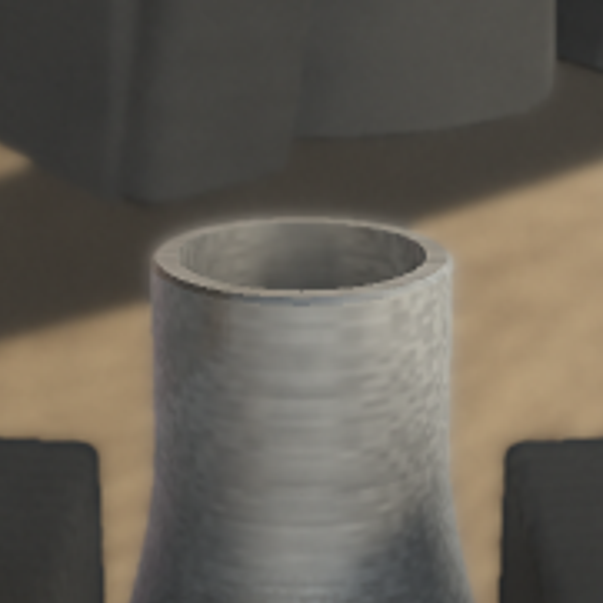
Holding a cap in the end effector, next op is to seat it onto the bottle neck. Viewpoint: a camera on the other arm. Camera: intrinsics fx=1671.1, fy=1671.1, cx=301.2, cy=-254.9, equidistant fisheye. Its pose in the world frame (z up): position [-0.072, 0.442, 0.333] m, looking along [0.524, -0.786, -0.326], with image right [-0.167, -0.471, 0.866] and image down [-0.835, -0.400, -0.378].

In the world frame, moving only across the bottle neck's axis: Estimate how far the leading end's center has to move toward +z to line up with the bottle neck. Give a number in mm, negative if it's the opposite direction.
-4.4
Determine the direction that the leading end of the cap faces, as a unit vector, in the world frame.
[-0.85, -0.38, -0.37]
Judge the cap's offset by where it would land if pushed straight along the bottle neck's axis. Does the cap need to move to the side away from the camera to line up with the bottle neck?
Yes
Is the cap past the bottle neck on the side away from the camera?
No
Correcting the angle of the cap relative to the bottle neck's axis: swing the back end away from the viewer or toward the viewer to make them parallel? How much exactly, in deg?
0°
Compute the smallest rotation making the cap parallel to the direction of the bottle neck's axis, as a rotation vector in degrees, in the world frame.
[0, 0, 0]
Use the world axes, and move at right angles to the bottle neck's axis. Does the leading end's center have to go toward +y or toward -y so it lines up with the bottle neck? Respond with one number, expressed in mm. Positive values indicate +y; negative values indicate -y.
-10.4
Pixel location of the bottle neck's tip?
[301, 253]
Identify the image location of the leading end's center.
[302, 91]
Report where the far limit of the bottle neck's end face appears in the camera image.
[301, 215]
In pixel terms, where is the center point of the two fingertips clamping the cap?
[266, 45]
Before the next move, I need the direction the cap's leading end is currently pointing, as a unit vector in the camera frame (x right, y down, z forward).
[0.00, 1.00, -0.02]
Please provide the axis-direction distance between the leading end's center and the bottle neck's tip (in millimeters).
11.1 mm
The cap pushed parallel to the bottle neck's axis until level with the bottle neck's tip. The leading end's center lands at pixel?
[302, 334]
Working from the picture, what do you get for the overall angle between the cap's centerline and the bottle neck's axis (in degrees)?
0°
